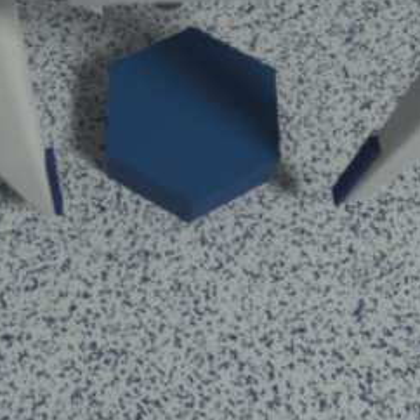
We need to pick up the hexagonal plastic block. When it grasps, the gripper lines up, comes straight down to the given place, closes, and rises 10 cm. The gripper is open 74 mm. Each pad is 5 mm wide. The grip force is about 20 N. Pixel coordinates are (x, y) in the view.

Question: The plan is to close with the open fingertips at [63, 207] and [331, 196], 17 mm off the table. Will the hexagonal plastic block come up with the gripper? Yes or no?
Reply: No
